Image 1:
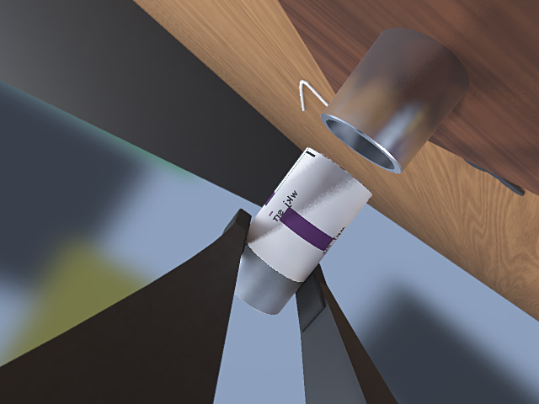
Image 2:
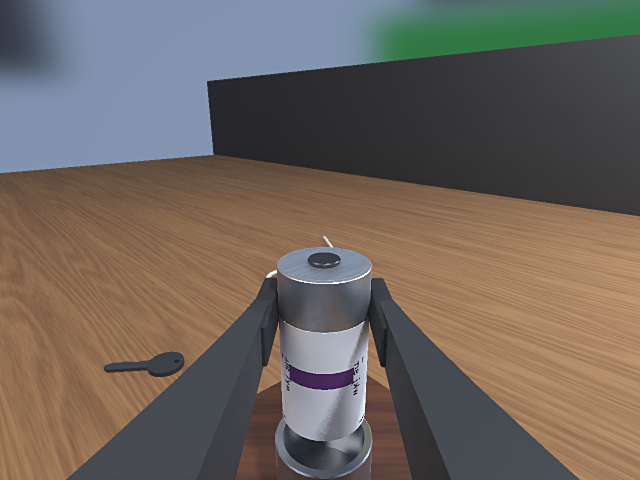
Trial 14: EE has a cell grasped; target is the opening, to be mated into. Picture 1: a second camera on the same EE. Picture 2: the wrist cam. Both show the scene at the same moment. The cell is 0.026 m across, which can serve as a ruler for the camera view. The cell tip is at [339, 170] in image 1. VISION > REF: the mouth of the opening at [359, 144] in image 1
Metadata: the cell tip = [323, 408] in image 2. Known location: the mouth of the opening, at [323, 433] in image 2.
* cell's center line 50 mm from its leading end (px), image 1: [249, 287]
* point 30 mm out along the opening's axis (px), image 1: [302, 218]
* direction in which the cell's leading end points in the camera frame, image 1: [0.59, -0.80, -0.12]
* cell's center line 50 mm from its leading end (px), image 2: [324, 262]
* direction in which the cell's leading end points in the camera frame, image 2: [0.00, 0.95, 0.32]
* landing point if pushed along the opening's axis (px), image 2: [323, 433]
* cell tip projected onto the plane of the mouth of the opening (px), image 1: [359, 144]
